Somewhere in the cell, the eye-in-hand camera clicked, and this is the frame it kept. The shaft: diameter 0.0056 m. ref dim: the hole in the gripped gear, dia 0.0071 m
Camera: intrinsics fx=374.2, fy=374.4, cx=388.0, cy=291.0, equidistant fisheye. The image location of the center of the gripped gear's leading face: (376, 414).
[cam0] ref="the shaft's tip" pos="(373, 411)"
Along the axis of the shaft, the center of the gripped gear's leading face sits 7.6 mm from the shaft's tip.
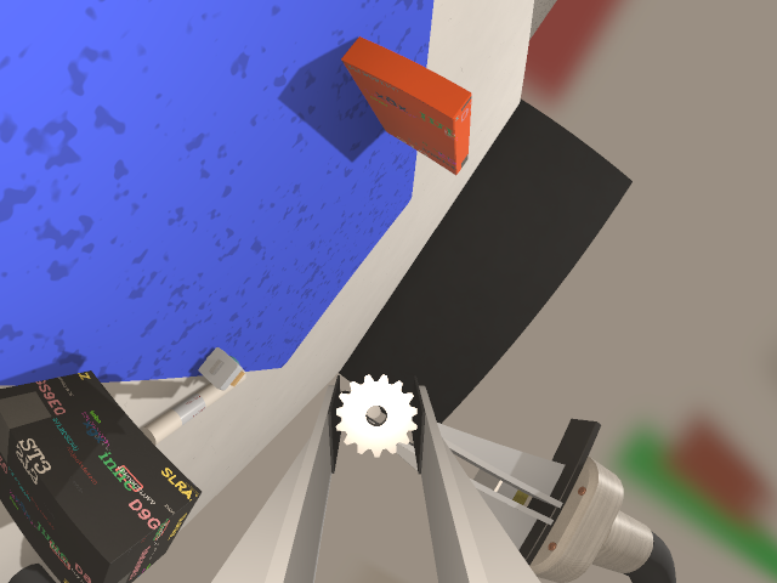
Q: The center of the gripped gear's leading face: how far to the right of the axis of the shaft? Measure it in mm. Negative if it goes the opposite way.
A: -0.4

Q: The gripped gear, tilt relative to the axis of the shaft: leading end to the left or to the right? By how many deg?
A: right, 12°

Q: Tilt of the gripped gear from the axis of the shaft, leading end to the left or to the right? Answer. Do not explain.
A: right

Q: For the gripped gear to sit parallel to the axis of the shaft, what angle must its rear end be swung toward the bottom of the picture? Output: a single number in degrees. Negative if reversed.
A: +3

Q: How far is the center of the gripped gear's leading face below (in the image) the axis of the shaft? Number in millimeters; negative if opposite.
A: +0.5

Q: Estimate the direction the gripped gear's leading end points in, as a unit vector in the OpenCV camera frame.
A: [-0.03, 0.29, 0.96]

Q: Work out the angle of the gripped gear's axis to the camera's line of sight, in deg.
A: 2°

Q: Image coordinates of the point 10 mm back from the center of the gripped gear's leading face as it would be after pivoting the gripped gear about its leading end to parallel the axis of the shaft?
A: (382, 416)

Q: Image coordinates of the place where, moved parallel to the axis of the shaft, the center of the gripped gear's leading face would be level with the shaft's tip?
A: (372, 412)

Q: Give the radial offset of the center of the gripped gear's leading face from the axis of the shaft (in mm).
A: 0.6 mm
